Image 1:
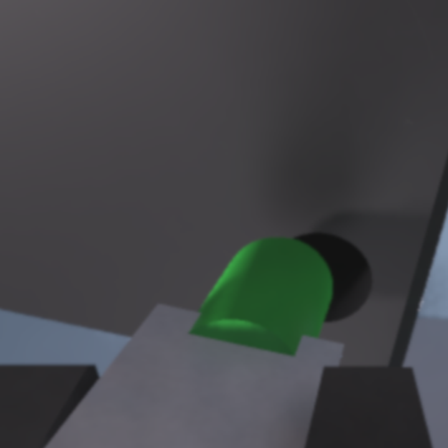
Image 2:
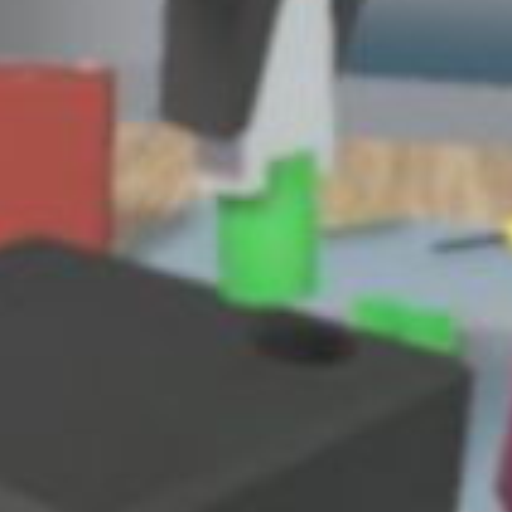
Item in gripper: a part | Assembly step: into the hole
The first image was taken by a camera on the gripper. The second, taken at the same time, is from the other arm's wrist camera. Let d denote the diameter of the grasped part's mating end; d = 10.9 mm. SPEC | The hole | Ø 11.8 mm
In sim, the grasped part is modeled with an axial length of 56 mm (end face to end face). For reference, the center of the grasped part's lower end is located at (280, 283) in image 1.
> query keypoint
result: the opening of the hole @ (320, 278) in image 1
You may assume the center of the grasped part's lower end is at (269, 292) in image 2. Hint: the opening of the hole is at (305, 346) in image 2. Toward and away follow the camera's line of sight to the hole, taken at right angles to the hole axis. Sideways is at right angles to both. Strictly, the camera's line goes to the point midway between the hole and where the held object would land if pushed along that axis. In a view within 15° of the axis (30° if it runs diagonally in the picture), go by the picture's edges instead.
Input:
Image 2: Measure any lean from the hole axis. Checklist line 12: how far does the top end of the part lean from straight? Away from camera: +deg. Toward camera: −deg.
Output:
3°

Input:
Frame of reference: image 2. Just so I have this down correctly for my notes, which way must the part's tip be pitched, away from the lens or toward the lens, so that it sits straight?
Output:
Away

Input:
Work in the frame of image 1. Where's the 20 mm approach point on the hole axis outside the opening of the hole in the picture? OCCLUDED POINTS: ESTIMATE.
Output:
(271, 415)

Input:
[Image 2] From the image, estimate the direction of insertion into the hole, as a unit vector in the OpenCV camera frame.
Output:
[-0.02, 0.96, 0.29]

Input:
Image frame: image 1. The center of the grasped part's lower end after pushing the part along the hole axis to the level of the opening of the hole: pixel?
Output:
(295, 249)

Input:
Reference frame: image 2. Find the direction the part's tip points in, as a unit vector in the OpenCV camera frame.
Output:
[0.05, 0.97, 0.23]

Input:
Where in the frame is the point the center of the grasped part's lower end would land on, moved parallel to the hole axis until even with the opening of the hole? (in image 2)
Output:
(265, 347)

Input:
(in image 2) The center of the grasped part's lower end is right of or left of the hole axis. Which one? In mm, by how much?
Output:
left, 4 mm

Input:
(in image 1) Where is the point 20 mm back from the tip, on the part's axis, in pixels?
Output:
(214, 420)

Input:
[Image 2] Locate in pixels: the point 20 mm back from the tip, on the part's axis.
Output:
(264, 108)

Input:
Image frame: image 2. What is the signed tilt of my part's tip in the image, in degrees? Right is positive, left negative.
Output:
5°

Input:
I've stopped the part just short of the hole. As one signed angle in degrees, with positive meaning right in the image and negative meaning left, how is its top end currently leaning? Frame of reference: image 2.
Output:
-5°

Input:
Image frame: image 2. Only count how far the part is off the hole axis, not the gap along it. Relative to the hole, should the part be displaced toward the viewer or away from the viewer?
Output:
Away from the viewer

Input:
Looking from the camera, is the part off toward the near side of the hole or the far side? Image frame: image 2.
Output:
Near side

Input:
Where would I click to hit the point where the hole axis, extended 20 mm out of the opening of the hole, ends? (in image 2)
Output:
(317, 169)
